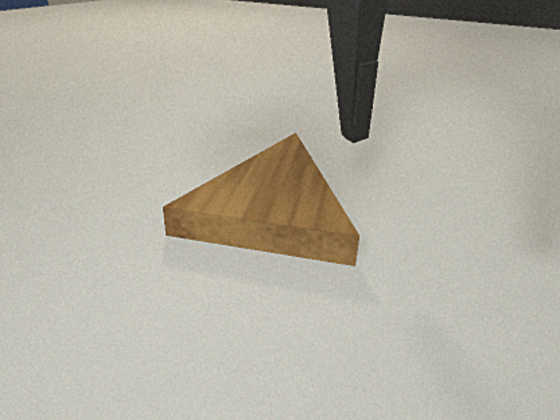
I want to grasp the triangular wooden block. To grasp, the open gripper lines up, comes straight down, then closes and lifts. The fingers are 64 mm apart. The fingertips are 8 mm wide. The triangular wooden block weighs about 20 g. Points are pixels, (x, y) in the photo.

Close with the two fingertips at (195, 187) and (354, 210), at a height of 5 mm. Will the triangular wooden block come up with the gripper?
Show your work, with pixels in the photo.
Way in: clear.
The fingers overlap it by 7 mm from their tips.
Width at the pads: 47 mm
Once gripped, the pads press on it about 25° from head-on.
Weight: about 20 g
Center of mass: (272, 197), 0 mm horizontally from the middle of where it's gripped
The pads can hold that.
Answer: Yes
